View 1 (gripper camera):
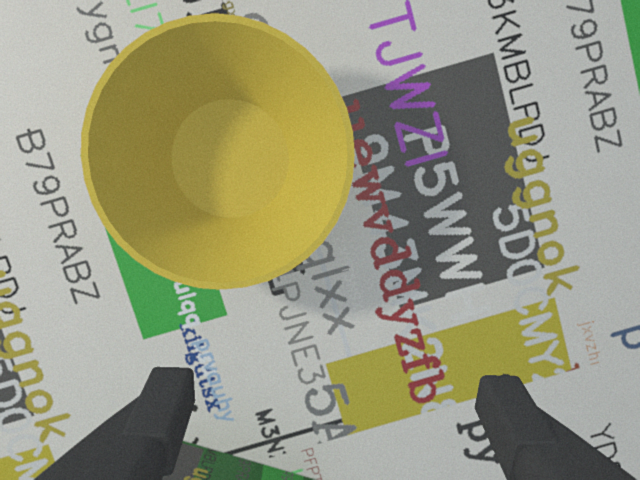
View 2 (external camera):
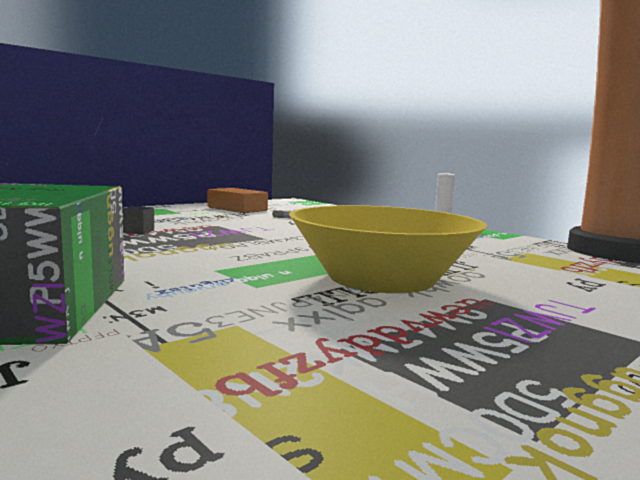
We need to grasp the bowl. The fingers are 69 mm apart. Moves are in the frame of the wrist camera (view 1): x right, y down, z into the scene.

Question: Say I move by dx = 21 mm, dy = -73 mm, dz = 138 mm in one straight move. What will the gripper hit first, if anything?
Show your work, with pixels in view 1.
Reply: Path of the gripper's tip: [337, 389] to [369, 168]
Height above the table: 173 mm to 28 mm
Nothing is in the way.
Answer: Nothing

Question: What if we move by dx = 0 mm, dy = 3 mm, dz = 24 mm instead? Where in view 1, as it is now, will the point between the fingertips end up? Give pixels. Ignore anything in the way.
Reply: [334, 376]

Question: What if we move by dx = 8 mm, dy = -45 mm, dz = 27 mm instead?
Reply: [359, 210]

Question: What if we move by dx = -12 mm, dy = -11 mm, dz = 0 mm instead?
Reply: [288, 342]

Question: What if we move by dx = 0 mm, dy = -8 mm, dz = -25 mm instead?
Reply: [341, 388]

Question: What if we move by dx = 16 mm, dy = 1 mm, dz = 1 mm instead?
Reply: [400, 389]

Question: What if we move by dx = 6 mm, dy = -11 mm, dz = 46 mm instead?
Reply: [348, 316]

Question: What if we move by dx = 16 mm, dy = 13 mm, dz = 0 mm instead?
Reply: [403, 440]
